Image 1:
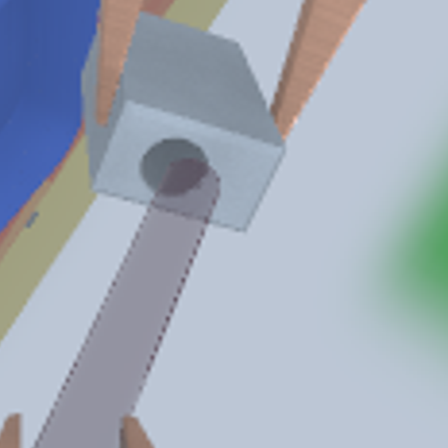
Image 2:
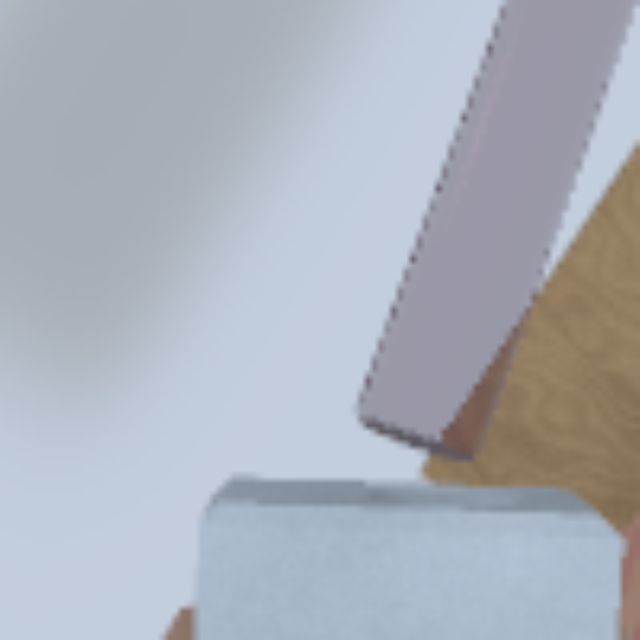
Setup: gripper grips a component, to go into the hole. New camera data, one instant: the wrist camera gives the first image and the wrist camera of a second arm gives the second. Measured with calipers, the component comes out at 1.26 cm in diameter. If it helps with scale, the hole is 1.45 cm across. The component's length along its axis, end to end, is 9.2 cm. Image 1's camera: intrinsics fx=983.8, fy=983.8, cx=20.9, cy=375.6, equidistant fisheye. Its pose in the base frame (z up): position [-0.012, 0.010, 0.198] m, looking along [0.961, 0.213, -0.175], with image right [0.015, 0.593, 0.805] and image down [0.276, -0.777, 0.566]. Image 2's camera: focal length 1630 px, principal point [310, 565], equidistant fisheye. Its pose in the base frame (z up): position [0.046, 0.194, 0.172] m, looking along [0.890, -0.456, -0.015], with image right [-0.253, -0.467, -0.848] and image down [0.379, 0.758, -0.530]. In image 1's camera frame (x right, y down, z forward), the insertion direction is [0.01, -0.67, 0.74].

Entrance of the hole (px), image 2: [447, 496]
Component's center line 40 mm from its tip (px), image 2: [547, 68]
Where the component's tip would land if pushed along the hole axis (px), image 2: [411, 496]
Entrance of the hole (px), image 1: [174, 168]
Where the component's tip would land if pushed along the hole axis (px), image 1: [190, 168]
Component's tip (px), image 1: [193, 180]
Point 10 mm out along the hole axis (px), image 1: [179, 191]
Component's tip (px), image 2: [414, 440]
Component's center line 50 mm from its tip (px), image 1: [128, 331]
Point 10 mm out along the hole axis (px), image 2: [451, 393]
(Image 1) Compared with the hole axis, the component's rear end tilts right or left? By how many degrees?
Left, 21°
